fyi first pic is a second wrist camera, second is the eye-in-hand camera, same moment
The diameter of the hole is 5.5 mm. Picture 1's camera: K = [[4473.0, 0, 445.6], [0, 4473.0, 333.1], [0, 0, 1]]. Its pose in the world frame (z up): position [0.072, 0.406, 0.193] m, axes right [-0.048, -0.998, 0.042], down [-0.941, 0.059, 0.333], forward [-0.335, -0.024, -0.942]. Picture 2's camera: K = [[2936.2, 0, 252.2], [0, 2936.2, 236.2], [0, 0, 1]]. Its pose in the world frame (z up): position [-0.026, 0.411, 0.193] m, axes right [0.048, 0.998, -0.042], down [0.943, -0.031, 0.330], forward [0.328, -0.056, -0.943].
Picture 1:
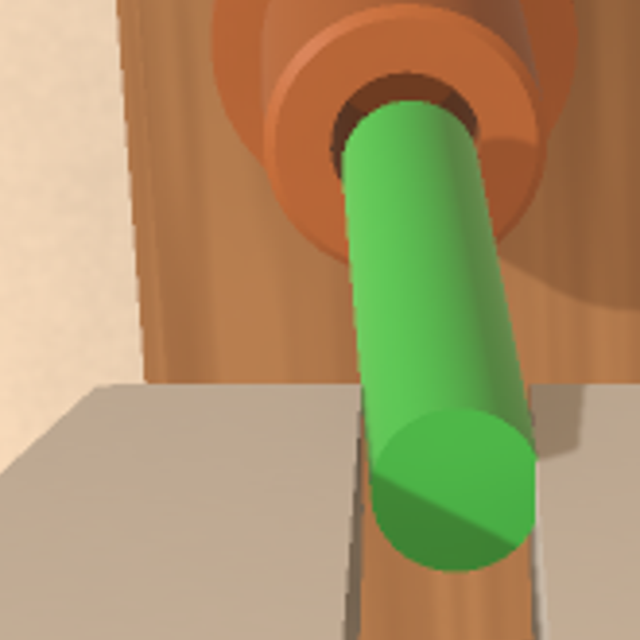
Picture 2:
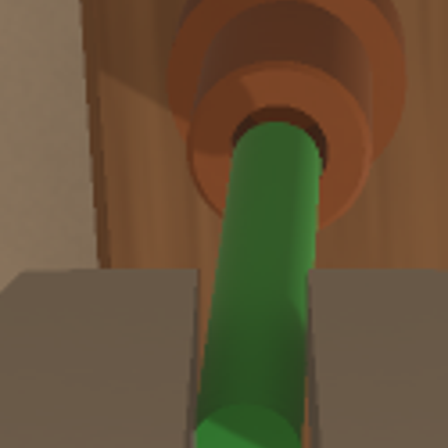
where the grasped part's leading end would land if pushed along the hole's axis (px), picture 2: [277, 150]
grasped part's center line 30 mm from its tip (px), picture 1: [447, 423]
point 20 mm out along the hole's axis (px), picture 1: [427, 326]
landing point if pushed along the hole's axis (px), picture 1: [407, 147]
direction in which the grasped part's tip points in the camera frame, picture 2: [0.04, -0.37, 0.93]
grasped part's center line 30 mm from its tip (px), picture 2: [252, 394]
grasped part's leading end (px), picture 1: [410, 166]
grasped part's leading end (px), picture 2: [276, 163]
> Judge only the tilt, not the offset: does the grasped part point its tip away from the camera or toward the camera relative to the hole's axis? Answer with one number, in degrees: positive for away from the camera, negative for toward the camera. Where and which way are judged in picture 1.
3
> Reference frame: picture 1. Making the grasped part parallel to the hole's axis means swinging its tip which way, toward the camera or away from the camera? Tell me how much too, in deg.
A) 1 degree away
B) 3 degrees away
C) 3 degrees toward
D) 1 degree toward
C
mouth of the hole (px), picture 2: [278, 152]
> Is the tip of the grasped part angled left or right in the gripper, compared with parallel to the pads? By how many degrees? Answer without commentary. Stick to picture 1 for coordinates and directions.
left, 3 degrees
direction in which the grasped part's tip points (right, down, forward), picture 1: [-0.04, -0.29, 0.96]
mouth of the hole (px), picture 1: [406, 145]
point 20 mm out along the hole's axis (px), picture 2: [265, 275]
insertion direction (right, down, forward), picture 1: [-0.04, -0.33, 0.94]
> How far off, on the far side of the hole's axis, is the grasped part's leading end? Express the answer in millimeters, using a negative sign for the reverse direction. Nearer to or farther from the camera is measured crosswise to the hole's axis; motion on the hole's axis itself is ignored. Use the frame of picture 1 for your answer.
0.1
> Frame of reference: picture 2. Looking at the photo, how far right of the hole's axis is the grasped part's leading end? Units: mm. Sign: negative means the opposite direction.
-0.1
